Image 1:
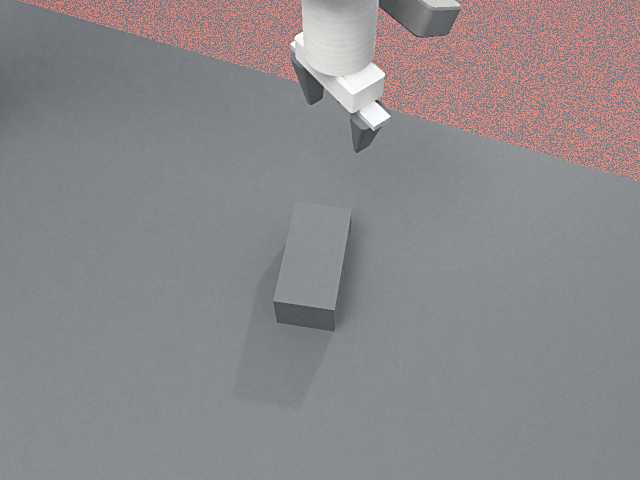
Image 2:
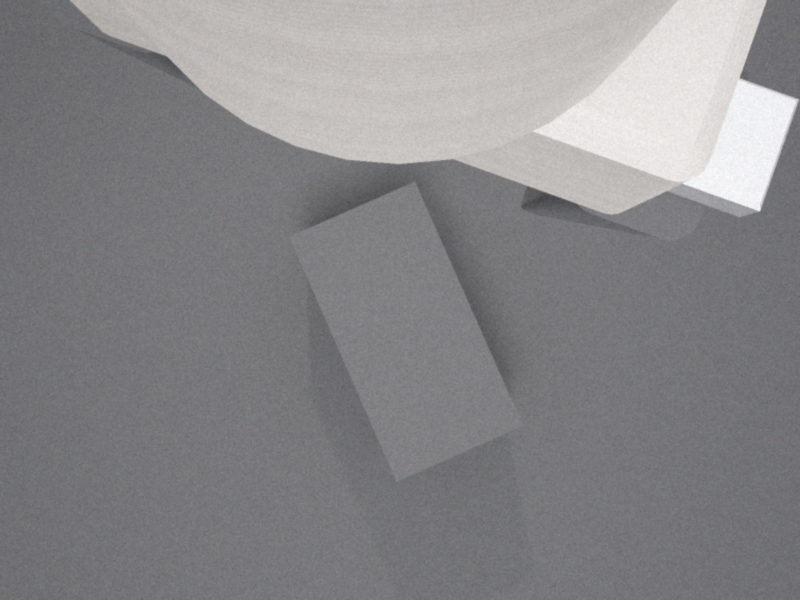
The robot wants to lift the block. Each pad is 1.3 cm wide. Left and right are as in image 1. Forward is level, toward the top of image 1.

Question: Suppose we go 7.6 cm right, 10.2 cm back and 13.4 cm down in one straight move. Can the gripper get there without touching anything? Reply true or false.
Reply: true
